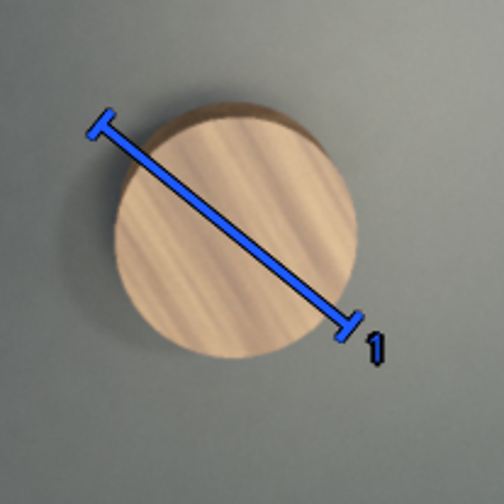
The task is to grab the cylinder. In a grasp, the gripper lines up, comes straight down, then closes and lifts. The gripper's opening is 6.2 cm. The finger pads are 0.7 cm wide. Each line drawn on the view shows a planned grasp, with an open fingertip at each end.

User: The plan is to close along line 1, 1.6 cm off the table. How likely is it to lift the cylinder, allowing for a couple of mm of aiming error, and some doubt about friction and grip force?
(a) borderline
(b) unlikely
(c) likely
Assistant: c
